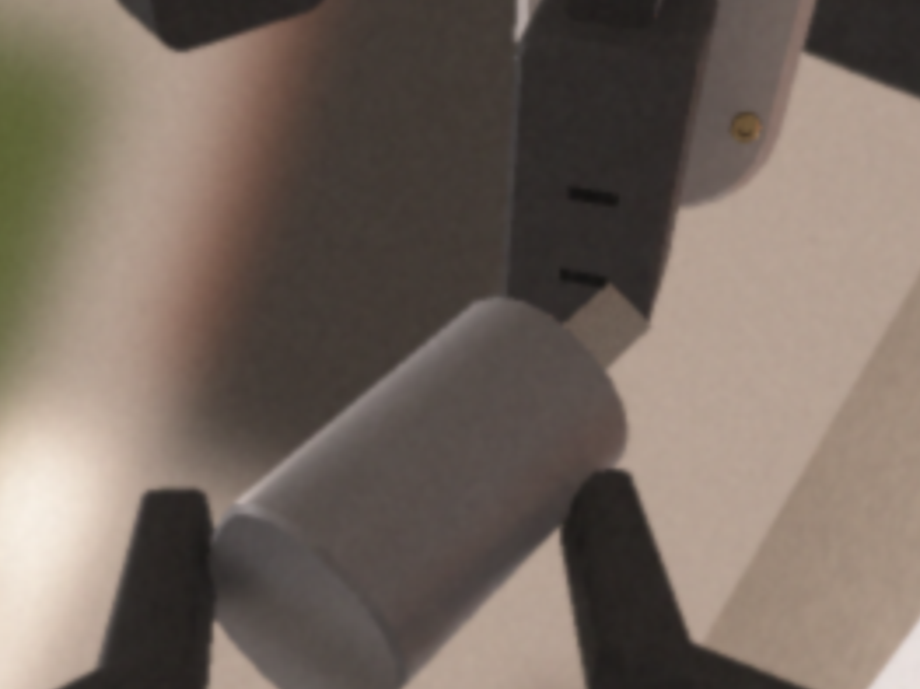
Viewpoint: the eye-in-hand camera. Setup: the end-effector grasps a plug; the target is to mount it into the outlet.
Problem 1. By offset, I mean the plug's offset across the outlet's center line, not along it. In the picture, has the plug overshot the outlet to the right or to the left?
It has overshot to the right.

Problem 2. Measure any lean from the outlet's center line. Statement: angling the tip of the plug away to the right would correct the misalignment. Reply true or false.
false

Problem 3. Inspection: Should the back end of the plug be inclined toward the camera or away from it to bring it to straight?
The back end should be inclined 4° toward the camera.

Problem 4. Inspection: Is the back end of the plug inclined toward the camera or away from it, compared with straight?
The back end is inclined 4° away from the camera.

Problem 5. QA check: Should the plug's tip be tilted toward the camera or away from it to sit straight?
The tip should be tilted 4° away from the camera.

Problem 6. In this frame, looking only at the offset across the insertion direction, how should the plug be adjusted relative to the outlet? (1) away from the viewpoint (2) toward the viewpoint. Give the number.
1

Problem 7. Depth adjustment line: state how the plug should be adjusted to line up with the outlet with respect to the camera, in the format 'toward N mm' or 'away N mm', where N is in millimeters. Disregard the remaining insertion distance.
away 10.4 mm

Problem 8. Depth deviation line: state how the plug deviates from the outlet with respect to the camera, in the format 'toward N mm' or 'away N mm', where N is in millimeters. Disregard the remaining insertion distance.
toward 10.4 mm

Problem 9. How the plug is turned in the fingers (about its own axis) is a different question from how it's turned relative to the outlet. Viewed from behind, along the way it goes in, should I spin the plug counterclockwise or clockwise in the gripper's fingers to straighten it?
counterclockwise

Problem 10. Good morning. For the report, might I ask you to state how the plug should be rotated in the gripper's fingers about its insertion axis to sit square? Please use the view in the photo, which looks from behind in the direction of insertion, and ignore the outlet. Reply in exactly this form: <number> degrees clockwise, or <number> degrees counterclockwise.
26 degrees counterclockwise

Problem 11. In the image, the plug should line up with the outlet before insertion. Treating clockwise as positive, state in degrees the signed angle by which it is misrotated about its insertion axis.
+27°
